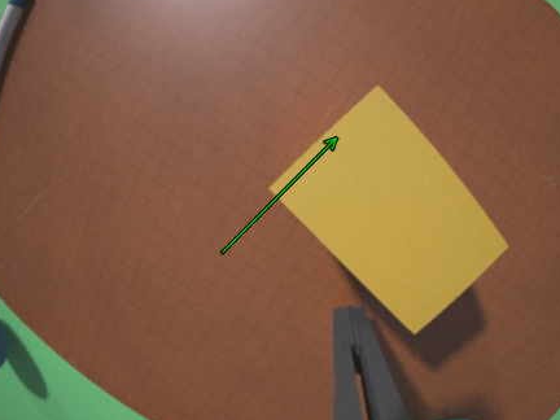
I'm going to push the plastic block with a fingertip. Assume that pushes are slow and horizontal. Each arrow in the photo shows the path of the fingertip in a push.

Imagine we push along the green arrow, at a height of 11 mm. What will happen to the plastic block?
It slides, and turns clockwise by about 40° (seen from above).
